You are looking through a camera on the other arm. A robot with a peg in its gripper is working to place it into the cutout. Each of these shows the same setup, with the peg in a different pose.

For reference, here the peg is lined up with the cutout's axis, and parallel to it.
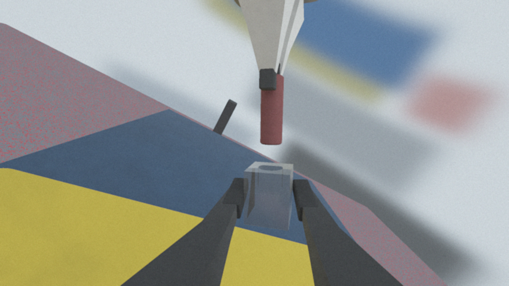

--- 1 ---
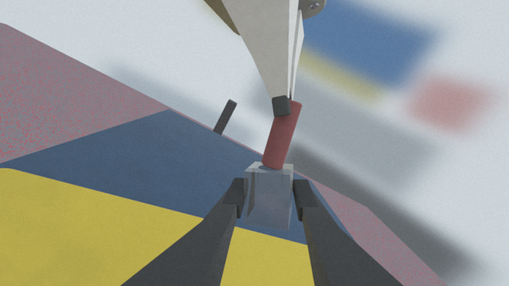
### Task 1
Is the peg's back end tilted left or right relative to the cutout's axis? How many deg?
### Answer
Right, 15°
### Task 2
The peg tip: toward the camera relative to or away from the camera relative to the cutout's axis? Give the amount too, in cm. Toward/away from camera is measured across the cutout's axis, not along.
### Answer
Toward, 0.2 cm
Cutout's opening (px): [270, 167]
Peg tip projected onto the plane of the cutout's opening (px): [271, 168]
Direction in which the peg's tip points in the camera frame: [-0.27, 0.94, 0.20]
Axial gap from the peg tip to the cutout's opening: 0.1 cm

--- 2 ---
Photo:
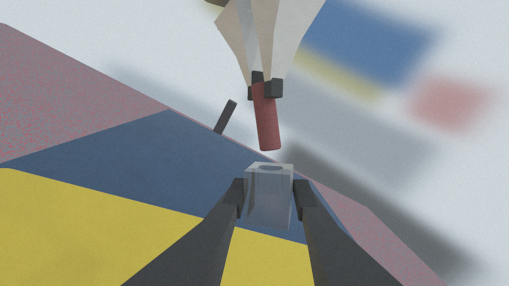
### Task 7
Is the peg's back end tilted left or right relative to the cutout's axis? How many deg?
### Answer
Left, 9°
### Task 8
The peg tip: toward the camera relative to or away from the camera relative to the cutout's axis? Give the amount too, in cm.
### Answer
0.0 cm
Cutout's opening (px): [270, 167]
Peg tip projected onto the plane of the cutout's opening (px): [270, 167]
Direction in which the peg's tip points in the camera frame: [0.14, 0.99, 0.08]
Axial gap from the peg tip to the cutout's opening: 1.0 cm

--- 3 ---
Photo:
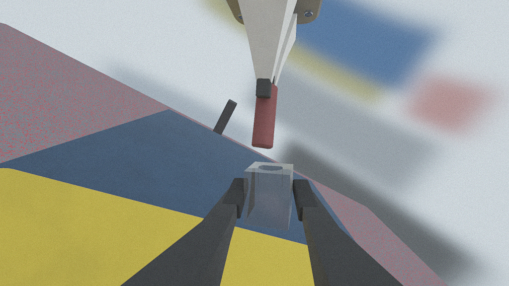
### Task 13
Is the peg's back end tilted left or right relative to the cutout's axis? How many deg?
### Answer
Right, 4°
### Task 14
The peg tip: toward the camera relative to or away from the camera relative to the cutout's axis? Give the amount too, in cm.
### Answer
0.0 cm
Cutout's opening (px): [270, 167]
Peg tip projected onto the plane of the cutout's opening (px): [261, 167]
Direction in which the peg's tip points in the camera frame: [-0.10, 0.98, -0.18]
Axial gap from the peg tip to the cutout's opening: 1.1 cm

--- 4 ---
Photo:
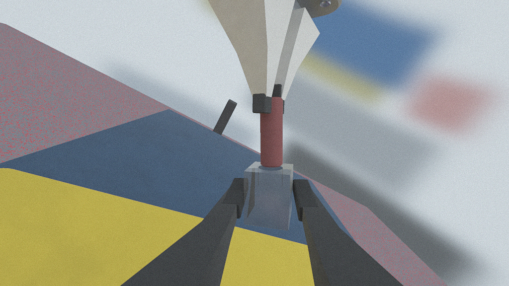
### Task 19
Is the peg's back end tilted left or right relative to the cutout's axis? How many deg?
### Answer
Left, 2°
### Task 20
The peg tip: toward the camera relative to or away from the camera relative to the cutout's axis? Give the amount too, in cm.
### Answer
Toward, 0.2 cm
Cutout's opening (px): [270, 167]
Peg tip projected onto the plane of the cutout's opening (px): [271, 168]
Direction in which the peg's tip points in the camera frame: [0.02, 0.99, 0.14]
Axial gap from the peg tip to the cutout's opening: 0.2 cm

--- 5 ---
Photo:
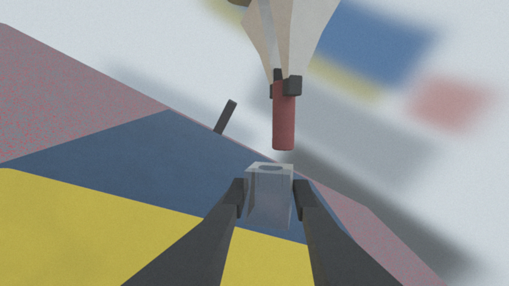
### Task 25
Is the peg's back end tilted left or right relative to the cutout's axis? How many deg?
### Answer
Left, 1°
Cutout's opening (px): [270, 167]
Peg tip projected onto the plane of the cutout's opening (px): [282, 167]
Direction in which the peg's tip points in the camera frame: [0.00, 0.99, 0.13]
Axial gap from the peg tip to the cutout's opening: 1.0 cm

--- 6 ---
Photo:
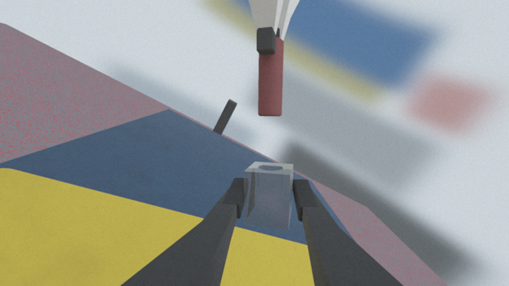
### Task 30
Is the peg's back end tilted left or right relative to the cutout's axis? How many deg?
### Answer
0°
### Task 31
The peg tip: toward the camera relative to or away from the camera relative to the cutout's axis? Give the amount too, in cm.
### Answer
Toward, 0.6 cm
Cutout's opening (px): [270, 167]
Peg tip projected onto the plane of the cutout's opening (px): [268, 170]
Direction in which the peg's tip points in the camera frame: [-0.01, 0.99, 0.14]
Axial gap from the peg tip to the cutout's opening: 2.7 cm

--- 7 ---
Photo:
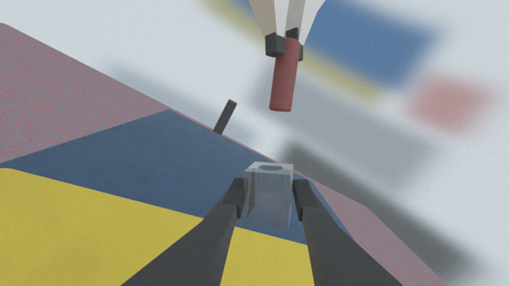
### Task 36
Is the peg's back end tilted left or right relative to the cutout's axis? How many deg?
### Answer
Right, 6°
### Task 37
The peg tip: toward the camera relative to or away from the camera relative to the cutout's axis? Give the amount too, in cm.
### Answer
Away, 0.1 cm
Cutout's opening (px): [270, 167]
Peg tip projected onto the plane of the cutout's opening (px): [278, 167]
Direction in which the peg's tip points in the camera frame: [-0.13, 0.99, 0.09]
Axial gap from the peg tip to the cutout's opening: 3.0 cm
